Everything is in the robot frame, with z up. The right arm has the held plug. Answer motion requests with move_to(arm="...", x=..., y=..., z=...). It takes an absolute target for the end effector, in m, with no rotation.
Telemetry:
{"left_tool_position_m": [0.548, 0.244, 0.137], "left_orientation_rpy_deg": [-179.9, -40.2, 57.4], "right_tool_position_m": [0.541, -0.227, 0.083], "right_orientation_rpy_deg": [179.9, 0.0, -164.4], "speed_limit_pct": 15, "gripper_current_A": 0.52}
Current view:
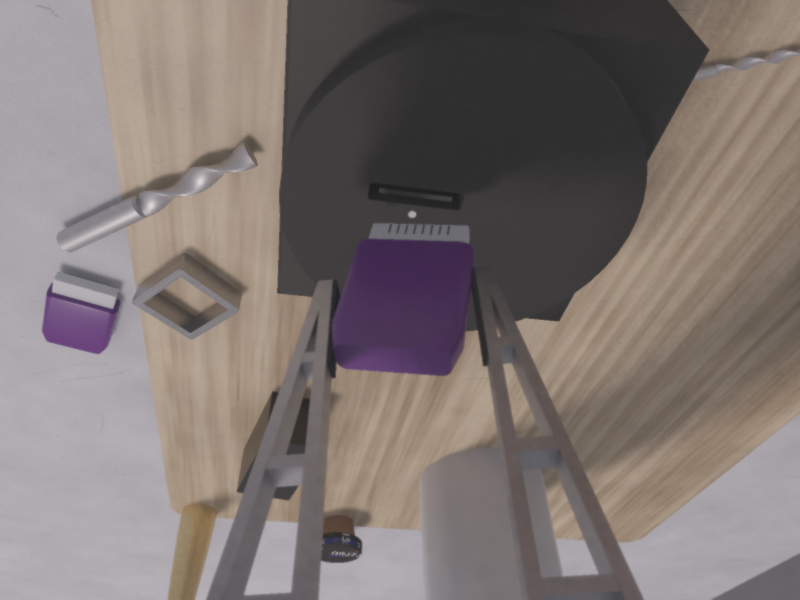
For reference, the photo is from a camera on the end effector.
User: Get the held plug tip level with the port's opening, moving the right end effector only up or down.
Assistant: move_to(arm="right", x=0.541, y=-0.227, z=0.072)
